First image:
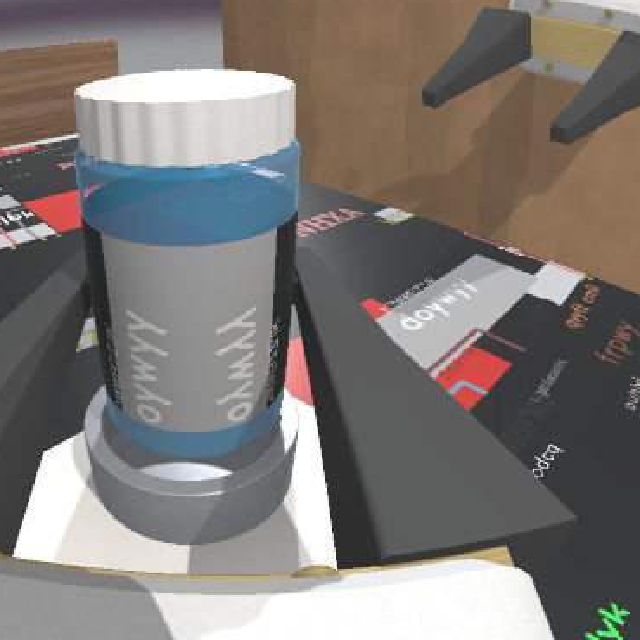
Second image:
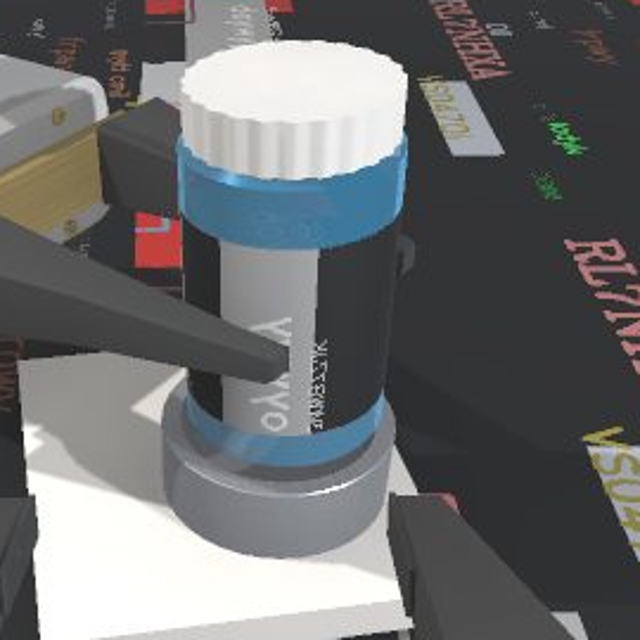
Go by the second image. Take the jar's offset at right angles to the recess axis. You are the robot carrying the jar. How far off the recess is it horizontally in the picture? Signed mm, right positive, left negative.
+1.5 mm
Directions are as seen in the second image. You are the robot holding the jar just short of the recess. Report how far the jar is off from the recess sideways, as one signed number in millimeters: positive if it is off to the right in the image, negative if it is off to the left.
+1.5 mm
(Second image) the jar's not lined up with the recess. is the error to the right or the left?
to the right
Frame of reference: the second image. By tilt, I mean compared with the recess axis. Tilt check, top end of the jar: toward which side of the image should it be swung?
Right
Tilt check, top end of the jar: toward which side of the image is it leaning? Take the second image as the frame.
Left
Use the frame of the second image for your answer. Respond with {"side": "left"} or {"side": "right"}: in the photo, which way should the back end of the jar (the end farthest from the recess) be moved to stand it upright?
{"side": "right"}
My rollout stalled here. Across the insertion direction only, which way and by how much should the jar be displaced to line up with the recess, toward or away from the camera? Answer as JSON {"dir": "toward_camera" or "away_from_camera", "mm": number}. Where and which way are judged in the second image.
{"dir": "away_from_camera", "mm": 2.4}
